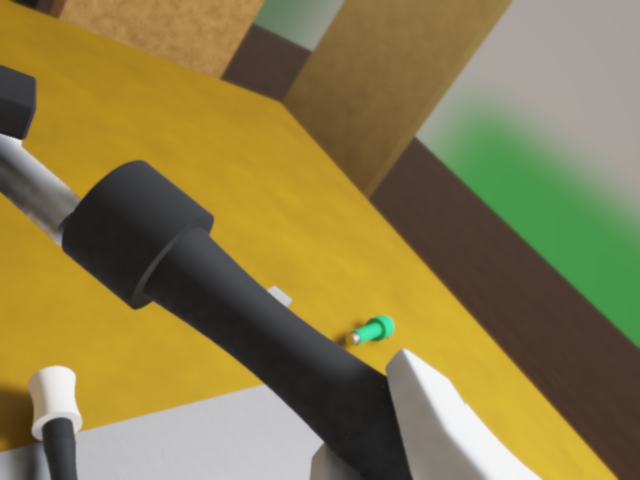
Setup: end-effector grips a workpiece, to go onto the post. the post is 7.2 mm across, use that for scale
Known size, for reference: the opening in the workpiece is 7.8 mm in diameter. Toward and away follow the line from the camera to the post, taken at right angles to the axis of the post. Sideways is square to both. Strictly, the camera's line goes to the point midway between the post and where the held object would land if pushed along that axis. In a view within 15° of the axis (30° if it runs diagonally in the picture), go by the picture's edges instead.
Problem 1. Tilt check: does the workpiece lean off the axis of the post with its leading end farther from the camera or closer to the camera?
closer

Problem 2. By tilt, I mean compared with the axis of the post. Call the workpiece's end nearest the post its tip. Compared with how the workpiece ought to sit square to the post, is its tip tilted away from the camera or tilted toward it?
Toward it

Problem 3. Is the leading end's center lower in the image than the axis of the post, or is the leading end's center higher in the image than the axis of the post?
higher

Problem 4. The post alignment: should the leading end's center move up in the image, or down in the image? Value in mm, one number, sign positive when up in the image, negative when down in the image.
-5.0

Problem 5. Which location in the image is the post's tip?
(76, 227)

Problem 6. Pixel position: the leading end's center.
(106, 207)

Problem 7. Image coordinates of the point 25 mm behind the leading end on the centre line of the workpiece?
(239, 314)

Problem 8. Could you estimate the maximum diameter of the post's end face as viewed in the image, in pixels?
50

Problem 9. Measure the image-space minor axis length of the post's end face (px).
29

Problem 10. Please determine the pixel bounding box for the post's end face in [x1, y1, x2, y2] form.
[55, 207, 97, 247]

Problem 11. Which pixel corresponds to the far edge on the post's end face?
(87, 236)

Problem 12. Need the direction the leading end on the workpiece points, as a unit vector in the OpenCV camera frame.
[-0.78, -0.62, 0.10]

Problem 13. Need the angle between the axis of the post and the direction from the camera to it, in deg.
55

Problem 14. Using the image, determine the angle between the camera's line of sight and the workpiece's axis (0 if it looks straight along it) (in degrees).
69

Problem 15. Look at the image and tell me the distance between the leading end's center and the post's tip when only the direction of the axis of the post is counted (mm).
2.0

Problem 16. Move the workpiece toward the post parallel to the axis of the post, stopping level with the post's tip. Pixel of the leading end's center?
(97, 199)

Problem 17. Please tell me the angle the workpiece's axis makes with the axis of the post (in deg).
13
